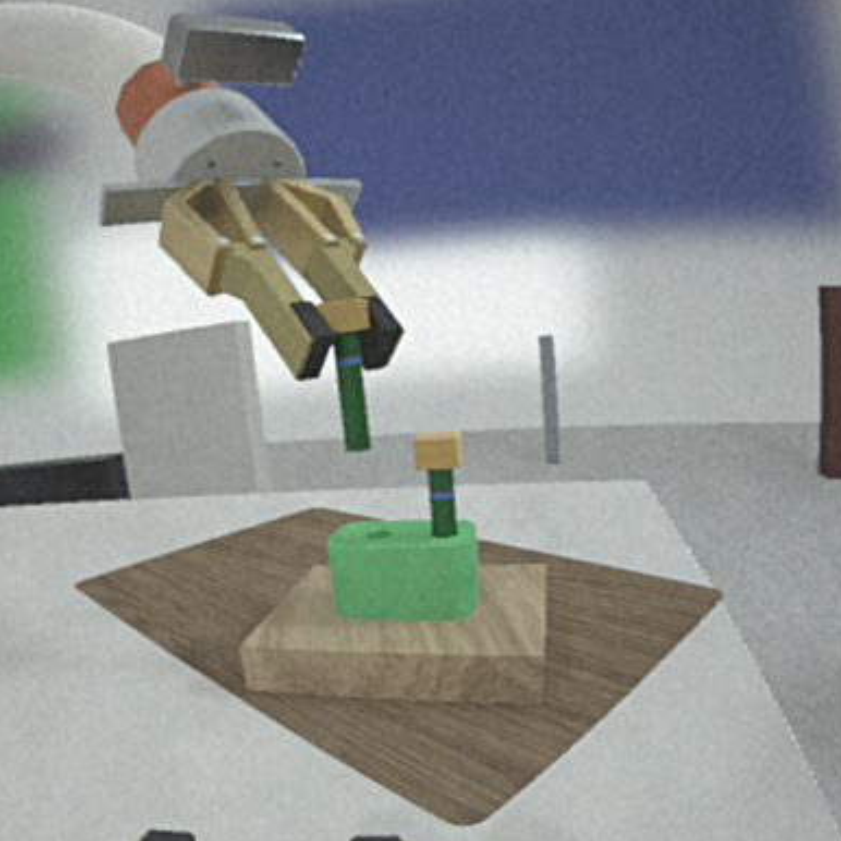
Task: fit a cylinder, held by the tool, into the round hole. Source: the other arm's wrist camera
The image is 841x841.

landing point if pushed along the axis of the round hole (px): (367, 538)
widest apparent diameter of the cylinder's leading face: 26 px
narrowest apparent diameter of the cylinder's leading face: 5 px
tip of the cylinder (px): (358, 449)
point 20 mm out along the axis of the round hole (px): (374, 487)
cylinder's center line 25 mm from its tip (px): (350, 386)
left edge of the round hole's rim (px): (365, 536)
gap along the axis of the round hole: 36.4 mm
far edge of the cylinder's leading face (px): (358, 447)
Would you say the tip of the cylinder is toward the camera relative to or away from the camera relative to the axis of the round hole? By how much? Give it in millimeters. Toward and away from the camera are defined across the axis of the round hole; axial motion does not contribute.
Unclear from this view: somewhere between 15.0 mm toward and 2.0 mm toward. A closer look or another angle would help.
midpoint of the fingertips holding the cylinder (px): (351, 354)
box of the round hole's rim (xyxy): [365, 530, 392, 539]
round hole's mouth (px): (378, 534)
